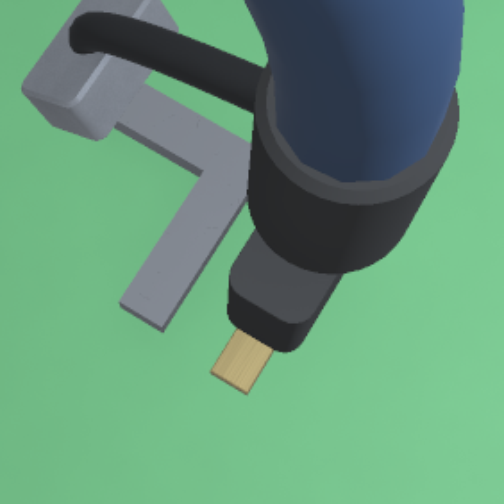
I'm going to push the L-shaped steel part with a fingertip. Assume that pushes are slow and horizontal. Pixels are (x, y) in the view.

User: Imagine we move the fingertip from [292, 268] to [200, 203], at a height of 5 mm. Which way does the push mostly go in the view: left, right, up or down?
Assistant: left

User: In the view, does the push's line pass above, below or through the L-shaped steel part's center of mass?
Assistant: Through it

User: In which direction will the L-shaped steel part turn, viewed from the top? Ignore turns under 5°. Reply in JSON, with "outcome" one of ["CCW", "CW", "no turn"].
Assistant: {"outcome": "no turn"}
